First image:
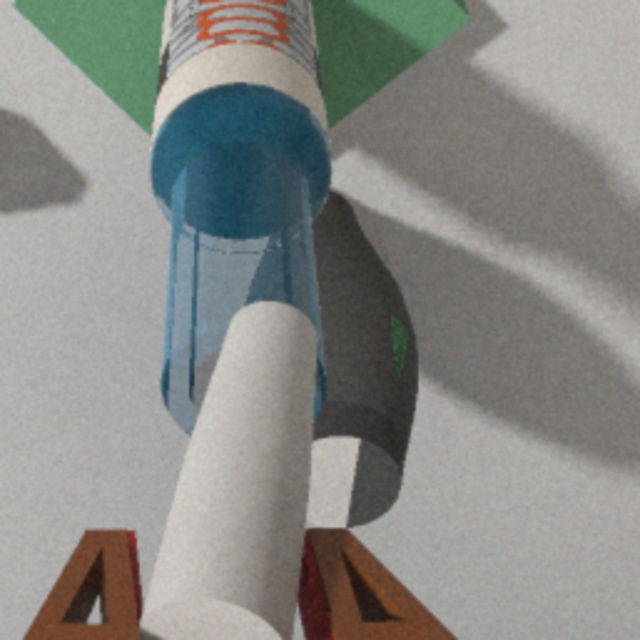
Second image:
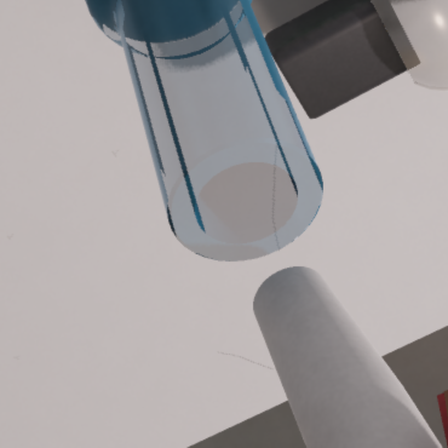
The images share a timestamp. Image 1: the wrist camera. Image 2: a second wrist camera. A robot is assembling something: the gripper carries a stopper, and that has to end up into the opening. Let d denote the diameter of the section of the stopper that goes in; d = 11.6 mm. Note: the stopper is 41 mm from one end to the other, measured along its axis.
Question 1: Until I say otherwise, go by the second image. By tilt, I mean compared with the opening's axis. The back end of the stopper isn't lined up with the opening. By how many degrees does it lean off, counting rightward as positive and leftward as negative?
+6°
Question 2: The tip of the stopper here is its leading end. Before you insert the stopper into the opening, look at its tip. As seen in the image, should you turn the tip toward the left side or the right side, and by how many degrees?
The right side, 6 degrees
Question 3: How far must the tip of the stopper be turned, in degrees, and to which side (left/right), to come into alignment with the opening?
6 degrees, right
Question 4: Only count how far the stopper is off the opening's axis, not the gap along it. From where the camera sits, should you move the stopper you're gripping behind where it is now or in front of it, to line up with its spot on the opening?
In front
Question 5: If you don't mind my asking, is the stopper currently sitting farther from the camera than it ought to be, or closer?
farther
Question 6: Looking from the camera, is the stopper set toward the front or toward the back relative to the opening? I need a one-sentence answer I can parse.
It is set toward the back.
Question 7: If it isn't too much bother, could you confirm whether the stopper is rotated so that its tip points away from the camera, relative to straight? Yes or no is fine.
Yes
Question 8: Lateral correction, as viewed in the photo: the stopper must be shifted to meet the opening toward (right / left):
Left
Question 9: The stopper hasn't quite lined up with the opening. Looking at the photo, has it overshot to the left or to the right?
It has overshot to the right.
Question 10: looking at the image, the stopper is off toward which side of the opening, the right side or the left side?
the right side
